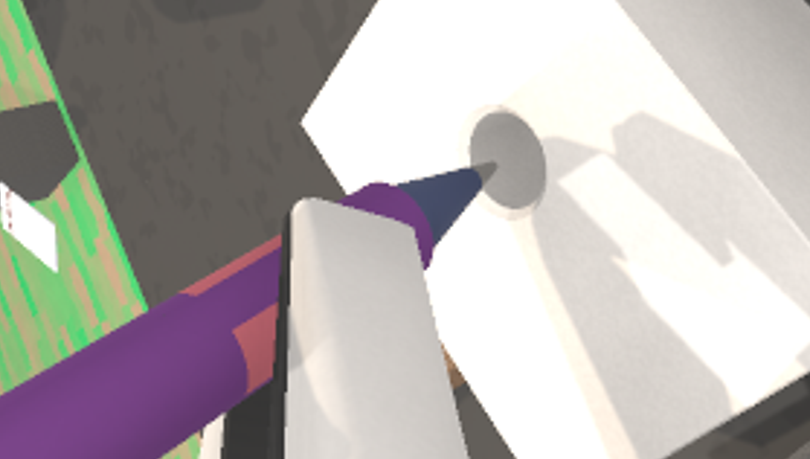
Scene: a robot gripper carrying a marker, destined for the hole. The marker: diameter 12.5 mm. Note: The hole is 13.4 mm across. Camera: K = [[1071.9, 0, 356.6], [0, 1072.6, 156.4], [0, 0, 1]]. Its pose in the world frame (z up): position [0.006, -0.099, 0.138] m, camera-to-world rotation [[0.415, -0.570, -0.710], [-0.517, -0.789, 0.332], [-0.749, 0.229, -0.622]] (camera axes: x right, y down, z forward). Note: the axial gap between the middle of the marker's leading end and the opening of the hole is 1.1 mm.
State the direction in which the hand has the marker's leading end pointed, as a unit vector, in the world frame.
[-0.01, 0.17, -0.99]

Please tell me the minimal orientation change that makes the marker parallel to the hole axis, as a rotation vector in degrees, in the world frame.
[-10, -1, 0]

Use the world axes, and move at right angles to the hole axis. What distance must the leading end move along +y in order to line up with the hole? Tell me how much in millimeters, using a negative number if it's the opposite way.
0.0

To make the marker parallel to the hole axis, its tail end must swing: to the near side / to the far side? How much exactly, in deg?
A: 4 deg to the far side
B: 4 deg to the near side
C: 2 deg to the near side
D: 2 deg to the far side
A

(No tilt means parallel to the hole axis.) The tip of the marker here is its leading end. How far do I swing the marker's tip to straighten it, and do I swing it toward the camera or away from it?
4°, toward the camera

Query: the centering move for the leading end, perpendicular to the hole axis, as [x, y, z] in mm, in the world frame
[0.2, 0.0, 0.0]

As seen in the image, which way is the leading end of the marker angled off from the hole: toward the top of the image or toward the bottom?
top

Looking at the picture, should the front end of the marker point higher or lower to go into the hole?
lower
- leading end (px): x=493, y=165
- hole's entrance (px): x=500, y=162
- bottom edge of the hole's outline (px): x=517, y=210
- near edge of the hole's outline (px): x=535, y=150
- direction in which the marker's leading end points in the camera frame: [0.65, -0.35, 0.68]
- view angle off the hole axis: 44 deg
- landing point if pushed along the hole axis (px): x=499, y=163
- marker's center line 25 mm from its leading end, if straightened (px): x=351, y=215
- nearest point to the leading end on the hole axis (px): x=494, y=164
